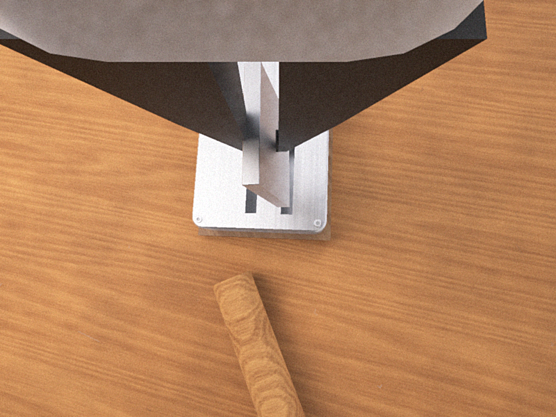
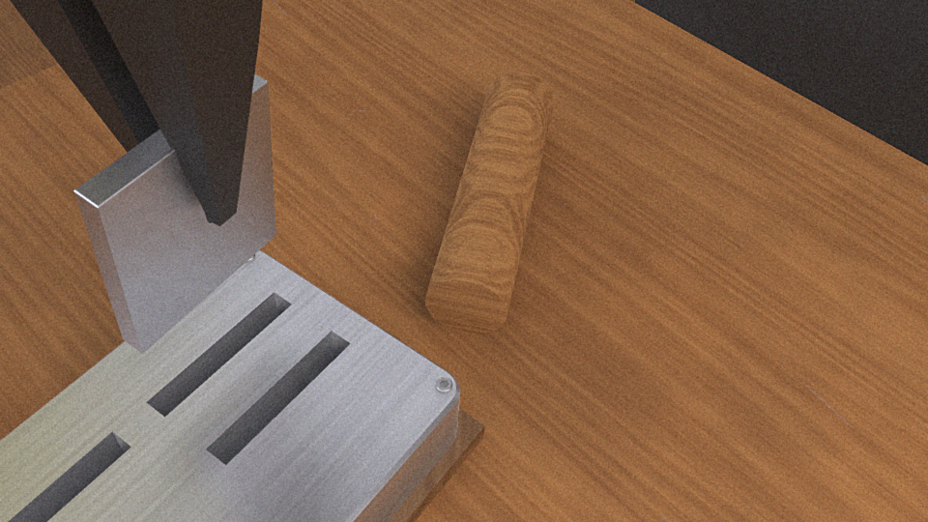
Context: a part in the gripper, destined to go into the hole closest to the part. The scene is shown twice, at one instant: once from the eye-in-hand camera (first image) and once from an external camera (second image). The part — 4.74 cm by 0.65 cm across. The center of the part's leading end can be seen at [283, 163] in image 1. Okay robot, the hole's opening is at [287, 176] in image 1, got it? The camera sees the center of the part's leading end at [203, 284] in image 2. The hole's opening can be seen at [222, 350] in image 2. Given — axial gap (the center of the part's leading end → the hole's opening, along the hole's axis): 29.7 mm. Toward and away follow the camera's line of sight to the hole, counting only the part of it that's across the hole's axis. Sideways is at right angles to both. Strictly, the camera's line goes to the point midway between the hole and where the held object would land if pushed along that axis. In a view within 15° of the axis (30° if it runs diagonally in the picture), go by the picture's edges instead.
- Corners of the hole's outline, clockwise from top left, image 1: [283, 140], [295, 140], [292, 214], [280, 214]
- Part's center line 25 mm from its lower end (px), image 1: [271, 148]
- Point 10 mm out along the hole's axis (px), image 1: [286, 172]
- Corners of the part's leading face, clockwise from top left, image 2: [123, 339], [257, 223], [276, 235], [142, 354]
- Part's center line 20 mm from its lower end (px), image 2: [195, 237]
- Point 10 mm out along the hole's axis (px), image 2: [216, 330]
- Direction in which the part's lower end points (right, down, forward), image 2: [-0.14, 0.59, 0.80]
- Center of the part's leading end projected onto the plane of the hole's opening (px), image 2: [222, 351]
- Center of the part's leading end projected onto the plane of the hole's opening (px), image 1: [287, 176]
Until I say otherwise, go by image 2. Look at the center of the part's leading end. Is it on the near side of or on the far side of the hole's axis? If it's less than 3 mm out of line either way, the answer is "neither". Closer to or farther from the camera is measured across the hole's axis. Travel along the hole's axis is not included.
neither
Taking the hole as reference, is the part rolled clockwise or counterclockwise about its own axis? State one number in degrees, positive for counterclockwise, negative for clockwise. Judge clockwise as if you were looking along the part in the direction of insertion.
3
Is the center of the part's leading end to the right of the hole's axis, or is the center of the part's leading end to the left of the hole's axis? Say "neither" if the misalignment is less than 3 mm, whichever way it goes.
neither
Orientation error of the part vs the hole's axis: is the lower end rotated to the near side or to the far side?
Far side
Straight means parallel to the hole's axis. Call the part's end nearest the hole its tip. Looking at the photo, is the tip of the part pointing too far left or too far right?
It's pointing too far left.
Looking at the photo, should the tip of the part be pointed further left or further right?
It should be pointed further right.
